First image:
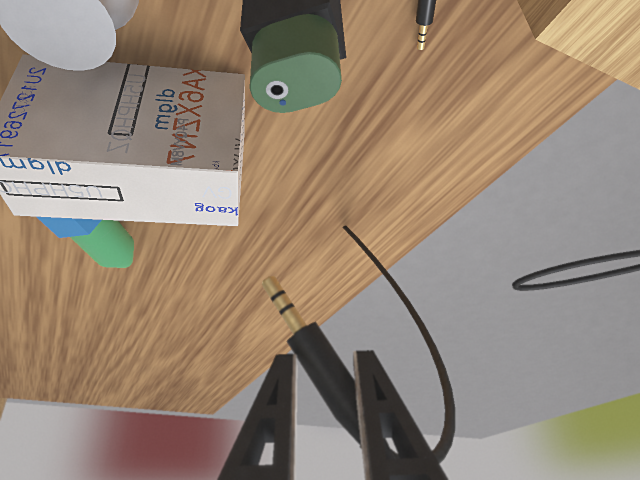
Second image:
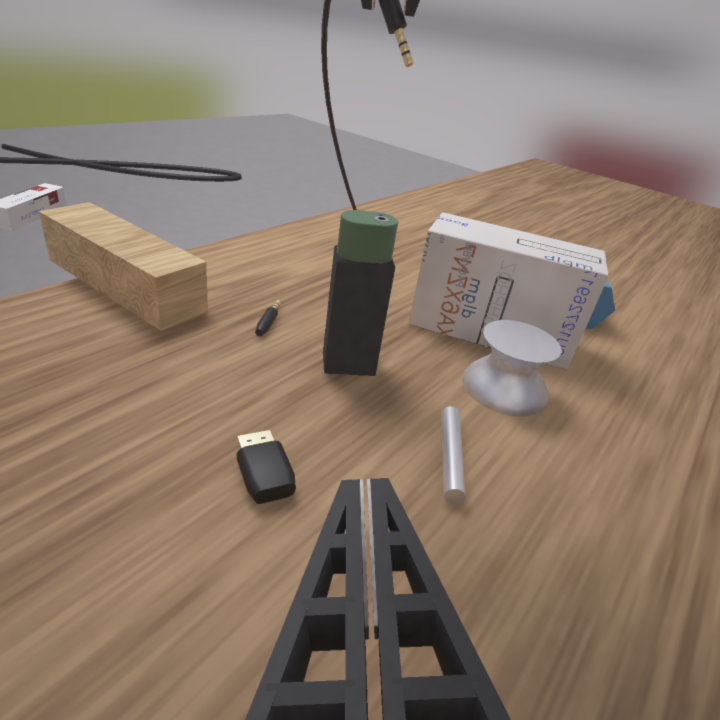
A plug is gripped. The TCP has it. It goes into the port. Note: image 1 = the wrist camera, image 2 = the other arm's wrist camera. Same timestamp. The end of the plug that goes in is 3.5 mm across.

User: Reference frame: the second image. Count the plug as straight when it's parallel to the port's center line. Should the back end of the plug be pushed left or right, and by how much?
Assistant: Right, 30°

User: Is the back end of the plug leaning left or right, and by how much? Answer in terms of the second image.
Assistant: Left, 30°

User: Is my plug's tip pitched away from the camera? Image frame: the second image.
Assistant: No.
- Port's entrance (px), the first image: (277, 90)
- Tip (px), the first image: (267, 278)
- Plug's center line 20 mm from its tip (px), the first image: (316, 355)
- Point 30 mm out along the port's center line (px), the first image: (275, 166)
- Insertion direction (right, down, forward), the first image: [-0.04, -0.83, 0.55]
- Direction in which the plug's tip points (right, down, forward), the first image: [-0.55, -0.79, 0.26]
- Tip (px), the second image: (409, 65)
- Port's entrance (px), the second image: (381, 218)
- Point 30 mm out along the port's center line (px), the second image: (392, 151)
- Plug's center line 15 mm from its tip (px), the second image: (397, 26)
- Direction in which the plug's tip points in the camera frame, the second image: [0.36, 0.90, 0.23]
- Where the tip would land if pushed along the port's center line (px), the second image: (384, 219)
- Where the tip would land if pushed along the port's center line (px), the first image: (272, 90)

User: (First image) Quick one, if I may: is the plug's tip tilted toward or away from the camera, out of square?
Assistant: Toward

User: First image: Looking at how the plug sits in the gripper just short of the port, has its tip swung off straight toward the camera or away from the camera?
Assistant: Its tip has swung 11° toward the camera.
